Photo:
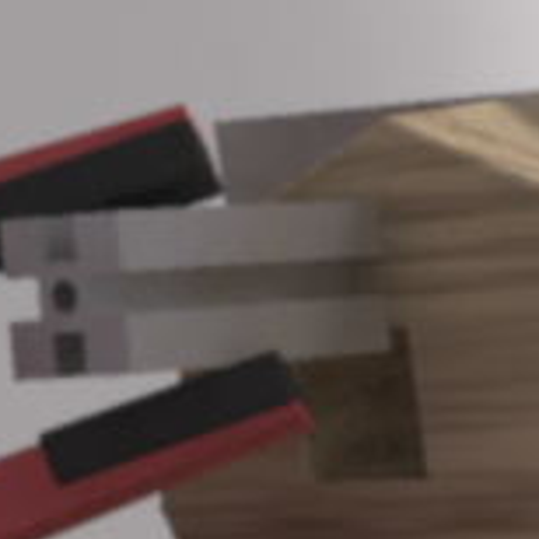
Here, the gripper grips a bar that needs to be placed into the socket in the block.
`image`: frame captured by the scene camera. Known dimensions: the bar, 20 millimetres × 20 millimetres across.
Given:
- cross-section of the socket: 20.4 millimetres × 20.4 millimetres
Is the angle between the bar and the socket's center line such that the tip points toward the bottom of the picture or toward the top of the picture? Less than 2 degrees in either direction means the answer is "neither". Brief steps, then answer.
Tip at (327, 278)
30 mm back along its center line: (166, 290)
If it were straight, that would be at (169, 311)
The difference has a component of 21.6 px toward the top of the picture
At about 7.92 px/mm, that's 21.6 / 7.92 = 2.7 mm
Its rear end leans asin(2.7 / 30) = 5° that way, so its tip points toward the bottom of the picture
Answer: down
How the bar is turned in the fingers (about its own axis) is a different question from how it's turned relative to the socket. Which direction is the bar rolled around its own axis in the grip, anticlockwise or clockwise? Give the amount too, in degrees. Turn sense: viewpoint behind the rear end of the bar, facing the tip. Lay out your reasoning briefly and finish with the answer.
Across its tip, its midline runs from (320, 203) to (333, 353)
Square in the fingers, that would run from (305, 208) to (349, 349)
So it's rolled about 17° clockwise
Answer: clockwise, 17 degrees
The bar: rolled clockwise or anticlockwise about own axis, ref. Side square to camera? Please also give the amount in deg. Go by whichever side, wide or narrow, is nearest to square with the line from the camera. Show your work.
Across its tip, its midline runs from (320, 203) to (333, 353)
Square to the camera, that would run from (320, 203) to (333, 353)
So it's rolled about 0°
Answer: 0 degrees
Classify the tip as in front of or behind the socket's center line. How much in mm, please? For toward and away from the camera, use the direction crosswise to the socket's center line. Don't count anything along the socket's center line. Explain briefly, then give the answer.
Tip at (327, 278), socket at (355, 407)
Gap along the axis ≈ 2.6 mm
Pushed straight in, it lands at (340, 276)
Its miss has a component of 16.6 px toward the viewer
Scale that way ≈ 5.61 px/mm
Offset = 16.6 / 5.61 = 3.0 mm
Answer: in front, 3.0 mm
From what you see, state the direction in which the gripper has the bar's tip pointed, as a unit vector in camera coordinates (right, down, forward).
[0.50, -0.11, 0.86]
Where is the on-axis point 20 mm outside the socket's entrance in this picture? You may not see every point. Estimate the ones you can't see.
(254, 432)
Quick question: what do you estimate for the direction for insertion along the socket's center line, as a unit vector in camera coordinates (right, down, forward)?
[0.49, -0.20, 0.85]
